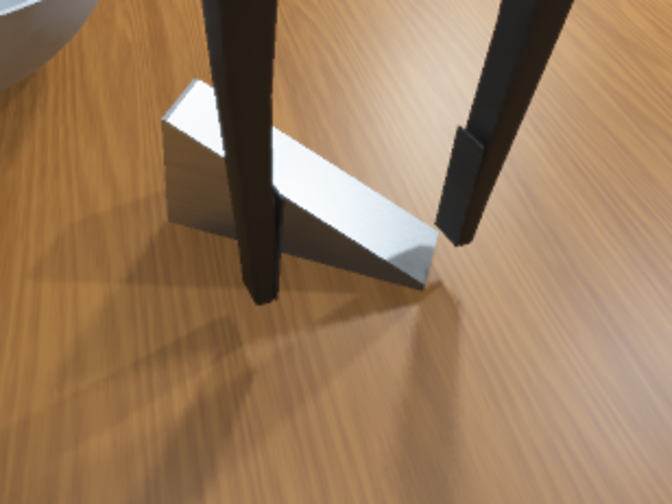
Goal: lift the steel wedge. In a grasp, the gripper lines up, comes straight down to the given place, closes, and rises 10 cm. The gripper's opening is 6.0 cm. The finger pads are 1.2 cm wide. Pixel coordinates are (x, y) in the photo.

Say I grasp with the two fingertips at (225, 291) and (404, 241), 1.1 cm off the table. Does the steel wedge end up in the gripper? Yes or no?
No
